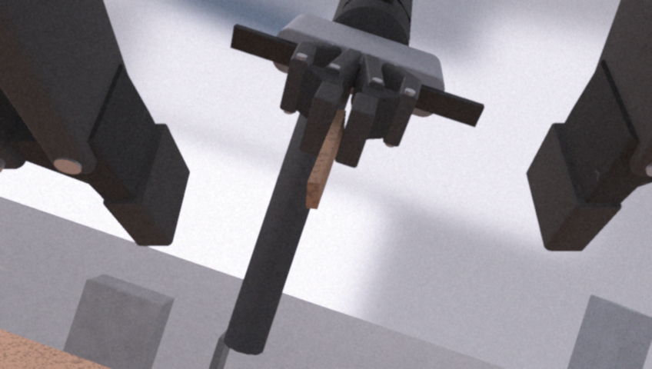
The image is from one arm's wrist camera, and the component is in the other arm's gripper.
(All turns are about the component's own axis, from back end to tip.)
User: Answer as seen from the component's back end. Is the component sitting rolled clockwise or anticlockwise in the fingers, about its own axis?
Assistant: Clockwise
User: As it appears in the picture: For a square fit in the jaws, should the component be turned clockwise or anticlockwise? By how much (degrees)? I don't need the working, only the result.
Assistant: Clockwise, 10.9°
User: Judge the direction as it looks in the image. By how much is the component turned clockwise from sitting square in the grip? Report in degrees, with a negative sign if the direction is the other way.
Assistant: -10.9
